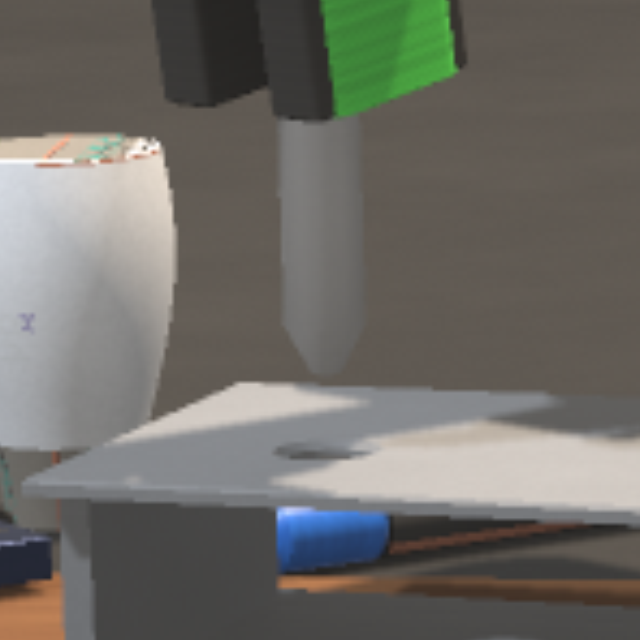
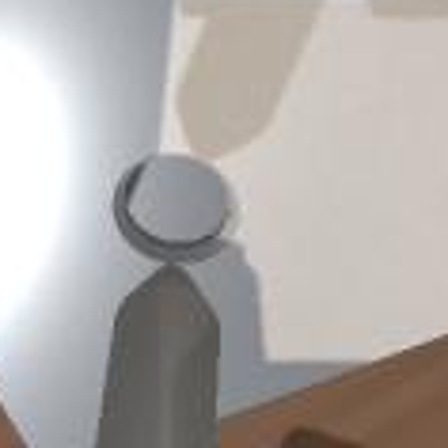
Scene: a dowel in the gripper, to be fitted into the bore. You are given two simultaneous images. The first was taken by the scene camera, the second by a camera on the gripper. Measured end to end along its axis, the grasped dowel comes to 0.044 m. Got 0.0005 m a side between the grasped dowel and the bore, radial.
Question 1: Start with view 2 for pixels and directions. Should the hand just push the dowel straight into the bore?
Yes. It's lined up and straight, so slide it straight in.
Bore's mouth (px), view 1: [327, 450]
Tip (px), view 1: [326, 372]
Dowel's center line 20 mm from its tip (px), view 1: [319, 155]
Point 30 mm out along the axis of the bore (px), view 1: [316, 125]
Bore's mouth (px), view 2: [175, 209]
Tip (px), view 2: [171, 280]
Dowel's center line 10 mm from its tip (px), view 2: [160, 396]
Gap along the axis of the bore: 7.3 mm
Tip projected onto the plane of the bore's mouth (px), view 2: [178, 209]
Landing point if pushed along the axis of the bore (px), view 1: [329, 450]
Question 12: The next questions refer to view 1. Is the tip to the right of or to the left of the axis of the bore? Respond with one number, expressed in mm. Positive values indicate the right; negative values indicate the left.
0.1
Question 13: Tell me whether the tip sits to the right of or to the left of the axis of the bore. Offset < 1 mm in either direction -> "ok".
ok
